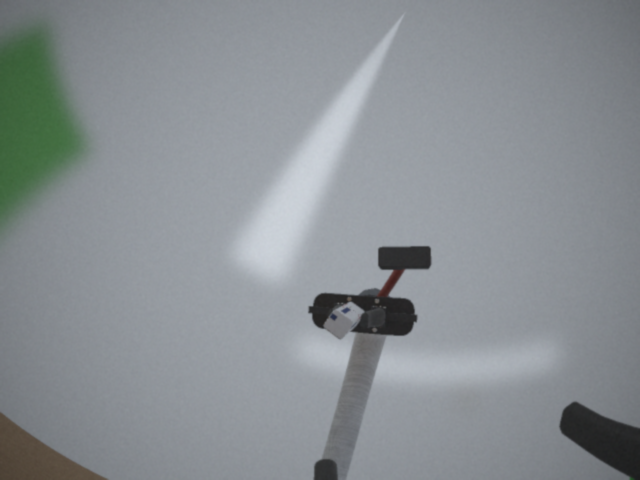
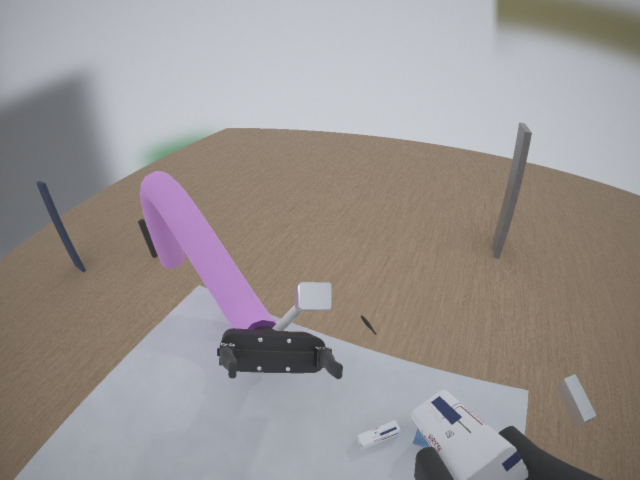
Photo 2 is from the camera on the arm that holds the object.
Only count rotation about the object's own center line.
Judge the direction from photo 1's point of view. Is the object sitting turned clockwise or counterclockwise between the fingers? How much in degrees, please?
31.1° clockwise
